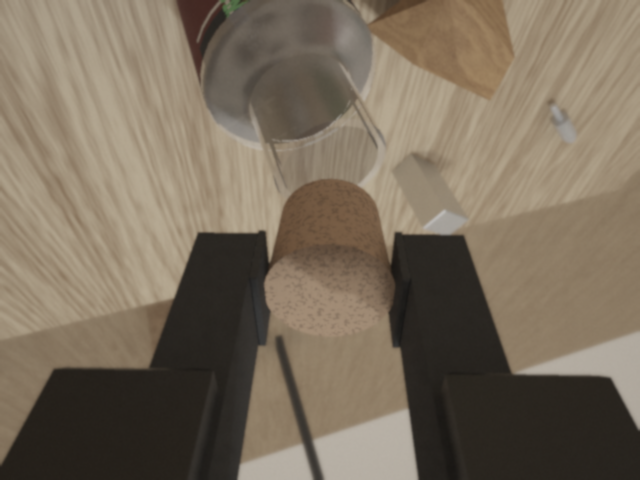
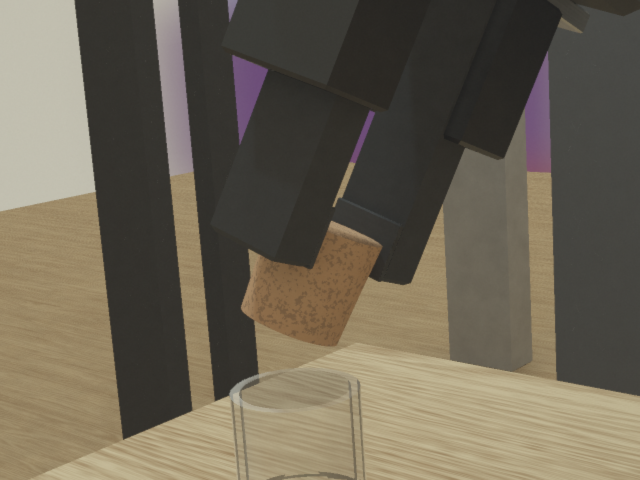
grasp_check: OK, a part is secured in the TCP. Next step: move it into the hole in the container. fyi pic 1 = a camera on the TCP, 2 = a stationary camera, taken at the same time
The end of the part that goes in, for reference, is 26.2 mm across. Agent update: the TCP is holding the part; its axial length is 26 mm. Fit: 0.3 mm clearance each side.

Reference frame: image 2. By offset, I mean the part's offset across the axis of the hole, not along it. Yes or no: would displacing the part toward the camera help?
Yes
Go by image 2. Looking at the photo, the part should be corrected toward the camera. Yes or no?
Yes
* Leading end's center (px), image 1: (330, 220)
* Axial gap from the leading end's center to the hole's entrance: 13.9 mm
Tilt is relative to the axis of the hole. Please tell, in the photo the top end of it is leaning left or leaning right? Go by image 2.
right
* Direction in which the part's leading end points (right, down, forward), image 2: [-0.36, 0.93, 0.11]
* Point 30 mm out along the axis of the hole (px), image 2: (285, 266)
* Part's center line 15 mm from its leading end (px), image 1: (329, 259)
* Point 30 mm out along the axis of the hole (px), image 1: (373, 257)
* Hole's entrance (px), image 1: (331, 165)
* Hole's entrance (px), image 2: (295, 388)
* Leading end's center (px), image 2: (289, 325)
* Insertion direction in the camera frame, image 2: [0.07, 0.98, 0.20]
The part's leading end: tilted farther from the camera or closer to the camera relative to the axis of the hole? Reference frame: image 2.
Closer
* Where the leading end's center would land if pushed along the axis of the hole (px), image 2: (293, 380)
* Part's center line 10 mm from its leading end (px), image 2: (304, 287)
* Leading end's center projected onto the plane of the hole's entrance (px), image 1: (313, 181)
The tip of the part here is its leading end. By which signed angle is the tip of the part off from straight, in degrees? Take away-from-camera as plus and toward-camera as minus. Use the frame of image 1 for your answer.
+22.0°
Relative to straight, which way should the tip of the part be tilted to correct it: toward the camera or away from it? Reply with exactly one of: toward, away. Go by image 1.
toward
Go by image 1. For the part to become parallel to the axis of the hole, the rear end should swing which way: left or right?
Right
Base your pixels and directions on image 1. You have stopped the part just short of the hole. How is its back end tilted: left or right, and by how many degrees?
Left, 13.1°
